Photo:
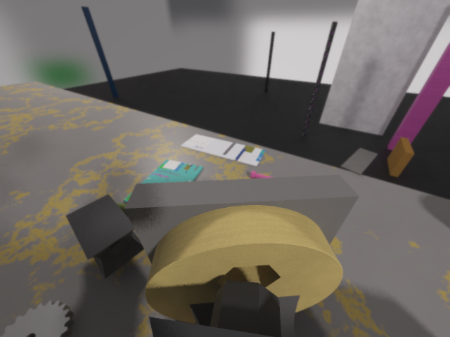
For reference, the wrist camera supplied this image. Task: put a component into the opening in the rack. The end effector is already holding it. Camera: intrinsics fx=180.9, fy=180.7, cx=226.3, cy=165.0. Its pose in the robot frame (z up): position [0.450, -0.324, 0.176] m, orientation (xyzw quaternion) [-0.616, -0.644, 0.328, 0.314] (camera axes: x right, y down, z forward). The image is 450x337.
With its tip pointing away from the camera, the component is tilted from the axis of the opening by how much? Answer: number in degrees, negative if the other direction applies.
+2
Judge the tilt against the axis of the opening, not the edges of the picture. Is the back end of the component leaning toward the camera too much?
Yes
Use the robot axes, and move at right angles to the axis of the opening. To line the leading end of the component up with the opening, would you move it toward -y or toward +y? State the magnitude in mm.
2 mm +y
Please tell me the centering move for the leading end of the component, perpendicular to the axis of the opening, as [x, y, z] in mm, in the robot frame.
[-0.2, 1.9, -0.2]
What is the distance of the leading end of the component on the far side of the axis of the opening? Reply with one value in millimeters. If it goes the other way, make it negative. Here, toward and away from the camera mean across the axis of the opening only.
0
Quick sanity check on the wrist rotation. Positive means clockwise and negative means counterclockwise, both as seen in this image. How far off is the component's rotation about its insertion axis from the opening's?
-12°
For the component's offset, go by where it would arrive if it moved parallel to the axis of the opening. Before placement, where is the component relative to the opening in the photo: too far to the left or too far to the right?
It's too far to the left.
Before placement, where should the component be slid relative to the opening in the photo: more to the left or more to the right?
It should be slid more to the right.
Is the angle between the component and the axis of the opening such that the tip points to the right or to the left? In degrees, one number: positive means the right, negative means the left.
+13
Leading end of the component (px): x=246, y=293
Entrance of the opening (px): x=249, y=279
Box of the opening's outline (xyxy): [218, 265, 279, 291]
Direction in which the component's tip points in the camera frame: [0.17, -0.58, 0.80]
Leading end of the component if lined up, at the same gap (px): x=251, y=293
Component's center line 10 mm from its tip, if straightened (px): x=250, y=324
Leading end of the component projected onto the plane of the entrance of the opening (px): x=244, y=279
